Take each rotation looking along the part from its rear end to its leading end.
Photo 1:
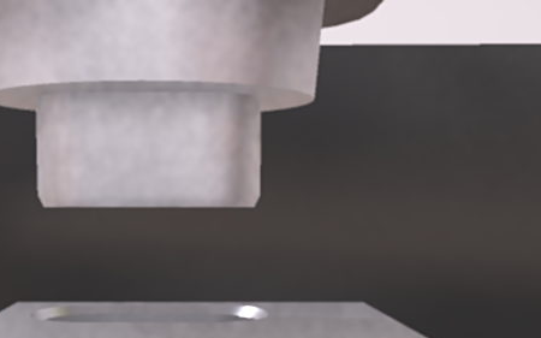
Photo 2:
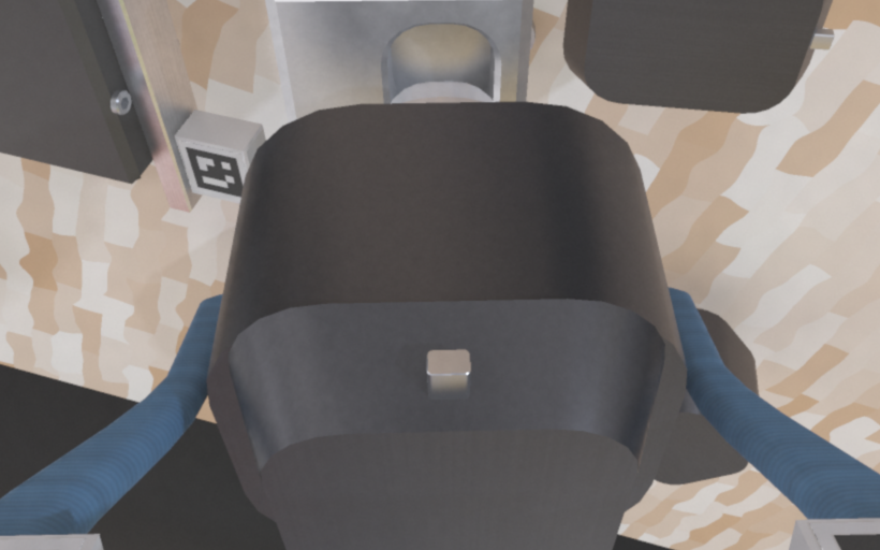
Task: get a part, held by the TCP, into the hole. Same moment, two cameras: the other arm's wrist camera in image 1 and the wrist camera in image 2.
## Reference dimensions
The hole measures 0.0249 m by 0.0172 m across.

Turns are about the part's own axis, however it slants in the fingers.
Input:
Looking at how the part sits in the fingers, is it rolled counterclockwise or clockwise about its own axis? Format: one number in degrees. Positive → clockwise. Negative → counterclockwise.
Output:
0
